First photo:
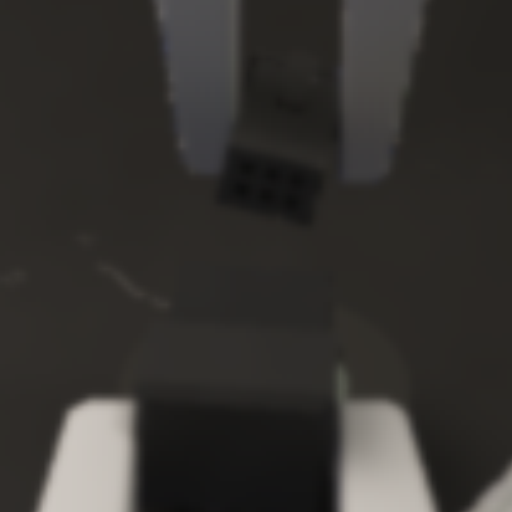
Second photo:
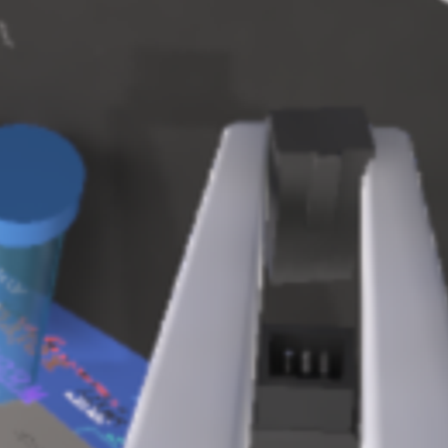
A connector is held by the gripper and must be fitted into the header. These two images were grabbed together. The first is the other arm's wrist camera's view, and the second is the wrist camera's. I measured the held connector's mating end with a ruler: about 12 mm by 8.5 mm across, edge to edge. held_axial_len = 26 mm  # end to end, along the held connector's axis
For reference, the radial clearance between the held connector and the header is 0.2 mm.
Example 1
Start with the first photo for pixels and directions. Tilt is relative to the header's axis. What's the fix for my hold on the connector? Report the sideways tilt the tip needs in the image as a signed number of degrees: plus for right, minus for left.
3°
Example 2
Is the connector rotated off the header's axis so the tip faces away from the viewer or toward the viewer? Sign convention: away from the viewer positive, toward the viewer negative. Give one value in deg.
-2
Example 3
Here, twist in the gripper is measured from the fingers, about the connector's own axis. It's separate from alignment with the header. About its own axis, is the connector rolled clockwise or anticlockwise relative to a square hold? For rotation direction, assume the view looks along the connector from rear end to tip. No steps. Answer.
anticlockwise
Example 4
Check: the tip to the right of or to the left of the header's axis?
left
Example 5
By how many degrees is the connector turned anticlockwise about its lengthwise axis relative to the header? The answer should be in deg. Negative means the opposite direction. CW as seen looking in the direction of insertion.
11
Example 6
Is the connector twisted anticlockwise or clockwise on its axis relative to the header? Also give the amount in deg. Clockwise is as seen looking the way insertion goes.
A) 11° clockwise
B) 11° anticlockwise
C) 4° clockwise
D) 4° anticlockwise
B
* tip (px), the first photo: [269, 185]
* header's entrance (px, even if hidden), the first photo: [255, 315]
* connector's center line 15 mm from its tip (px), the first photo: [285, 129]
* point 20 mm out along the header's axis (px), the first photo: [271, 218]
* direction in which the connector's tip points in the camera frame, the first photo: [-0.15, 0.49, -0.86]
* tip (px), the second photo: [306, 261]
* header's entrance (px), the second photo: [306, 355]
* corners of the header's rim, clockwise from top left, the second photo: [270, 331], [344, 335], [343, 380], [267, 376]
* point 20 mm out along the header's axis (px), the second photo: [310, 276]
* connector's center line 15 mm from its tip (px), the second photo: [314, 189]
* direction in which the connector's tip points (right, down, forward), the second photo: [-0.08, 0.81, 0.58]
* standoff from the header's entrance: 25 mm
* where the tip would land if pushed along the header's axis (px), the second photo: [301, 362]
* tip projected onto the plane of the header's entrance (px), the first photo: [248, 304]
